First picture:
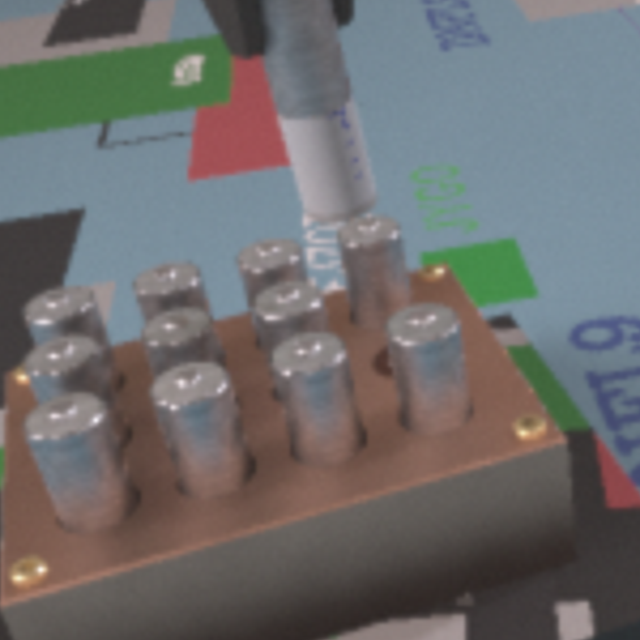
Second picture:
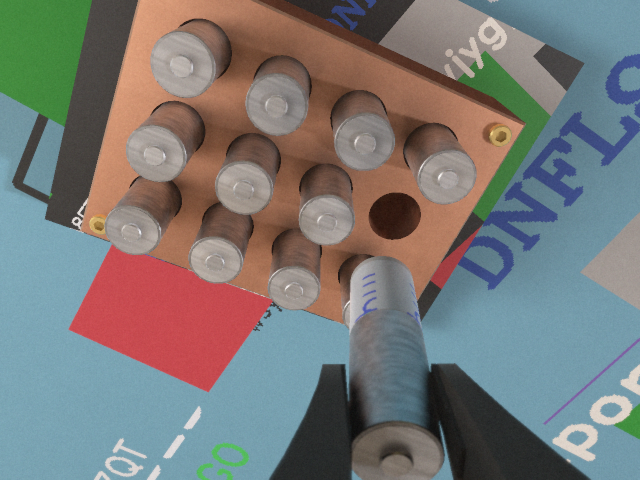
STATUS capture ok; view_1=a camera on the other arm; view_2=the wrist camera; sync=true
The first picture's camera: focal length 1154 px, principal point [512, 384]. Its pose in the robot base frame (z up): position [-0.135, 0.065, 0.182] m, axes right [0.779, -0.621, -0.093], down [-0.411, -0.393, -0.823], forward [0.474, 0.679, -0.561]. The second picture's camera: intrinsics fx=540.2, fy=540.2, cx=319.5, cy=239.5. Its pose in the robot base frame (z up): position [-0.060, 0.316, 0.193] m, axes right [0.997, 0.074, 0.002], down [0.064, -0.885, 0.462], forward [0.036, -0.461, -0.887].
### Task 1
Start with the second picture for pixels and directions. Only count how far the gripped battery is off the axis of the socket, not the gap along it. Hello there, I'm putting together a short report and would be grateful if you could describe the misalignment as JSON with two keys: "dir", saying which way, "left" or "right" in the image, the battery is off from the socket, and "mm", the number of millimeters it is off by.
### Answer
{"dir": "left", "mm": 7.3}
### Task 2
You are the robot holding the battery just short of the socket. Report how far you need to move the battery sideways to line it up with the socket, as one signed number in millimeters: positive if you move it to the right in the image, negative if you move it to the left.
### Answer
+7.3 mm
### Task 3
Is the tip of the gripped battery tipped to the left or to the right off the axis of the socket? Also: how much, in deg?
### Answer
right, 3.2°
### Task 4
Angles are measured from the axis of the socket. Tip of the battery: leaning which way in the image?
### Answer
Right
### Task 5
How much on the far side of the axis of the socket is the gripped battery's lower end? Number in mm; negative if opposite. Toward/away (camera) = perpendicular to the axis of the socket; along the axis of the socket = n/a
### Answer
-3.6
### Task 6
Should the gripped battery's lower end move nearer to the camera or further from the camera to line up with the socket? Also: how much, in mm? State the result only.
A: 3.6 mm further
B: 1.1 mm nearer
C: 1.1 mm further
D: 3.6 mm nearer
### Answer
A
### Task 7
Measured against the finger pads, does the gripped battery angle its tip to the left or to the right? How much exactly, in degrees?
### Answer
right, 3.5°
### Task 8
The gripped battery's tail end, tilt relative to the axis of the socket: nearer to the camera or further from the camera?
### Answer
nearer
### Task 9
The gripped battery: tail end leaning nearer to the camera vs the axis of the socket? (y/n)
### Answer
yes
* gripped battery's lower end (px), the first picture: [342, 206]
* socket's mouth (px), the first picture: [407, 359]
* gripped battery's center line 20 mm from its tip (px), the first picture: [316, 110]
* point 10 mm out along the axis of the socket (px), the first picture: [400, 319]
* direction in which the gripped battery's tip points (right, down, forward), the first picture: [0.15, 0.80, 0.58]
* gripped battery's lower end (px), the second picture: [381, 282]
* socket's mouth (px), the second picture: [394, 216]
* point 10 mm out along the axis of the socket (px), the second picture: [399, 231]
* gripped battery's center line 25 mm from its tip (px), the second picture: [387, 351]
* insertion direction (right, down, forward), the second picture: [0.00, -0.46, 0.89]
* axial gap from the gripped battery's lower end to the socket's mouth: 39.0 mm
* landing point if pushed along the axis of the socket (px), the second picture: [367, 211]
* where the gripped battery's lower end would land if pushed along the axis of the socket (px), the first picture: [374, 372]
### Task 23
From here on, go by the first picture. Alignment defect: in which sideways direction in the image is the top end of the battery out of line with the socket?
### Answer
Left
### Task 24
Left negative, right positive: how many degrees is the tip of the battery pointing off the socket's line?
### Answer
3.4°
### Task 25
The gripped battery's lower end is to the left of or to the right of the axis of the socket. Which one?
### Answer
left
